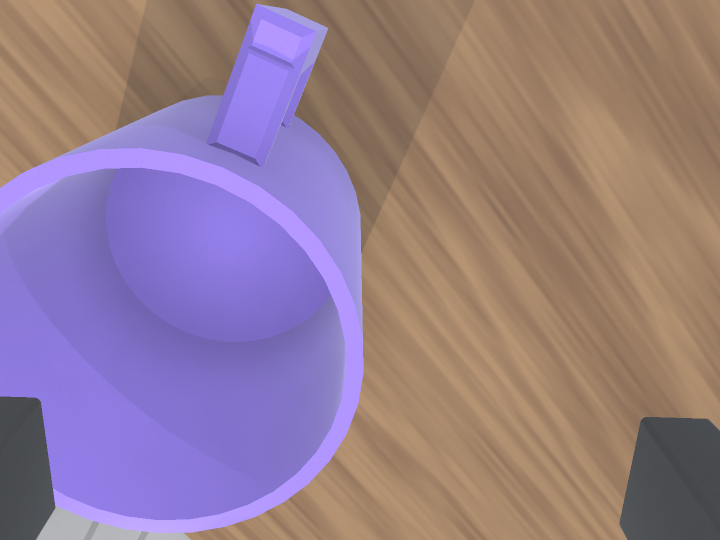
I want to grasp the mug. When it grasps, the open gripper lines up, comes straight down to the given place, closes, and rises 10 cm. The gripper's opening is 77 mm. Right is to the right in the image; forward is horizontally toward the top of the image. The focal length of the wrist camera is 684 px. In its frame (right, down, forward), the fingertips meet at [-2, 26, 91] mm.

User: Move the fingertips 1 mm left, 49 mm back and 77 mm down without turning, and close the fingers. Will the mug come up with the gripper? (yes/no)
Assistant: no

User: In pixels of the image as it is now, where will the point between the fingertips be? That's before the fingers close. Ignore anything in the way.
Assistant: [346, 444]

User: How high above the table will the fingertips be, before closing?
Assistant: 60 mm

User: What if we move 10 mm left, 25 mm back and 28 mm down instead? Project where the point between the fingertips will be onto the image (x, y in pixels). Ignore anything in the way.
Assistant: [291, 489]

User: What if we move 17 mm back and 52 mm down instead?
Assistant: [347, 380]

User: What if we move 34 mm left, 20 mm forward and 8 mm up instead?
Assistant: [29, 354]

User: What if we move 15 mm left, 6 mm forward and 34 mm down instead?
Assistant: [260, 317]

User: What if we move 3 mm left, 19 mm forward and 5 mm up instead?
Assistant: [314, 354]

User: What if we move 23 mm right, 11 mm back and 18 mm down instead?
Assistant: [483, 452]

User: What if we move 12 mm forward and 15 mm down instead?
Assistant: [342, 335]
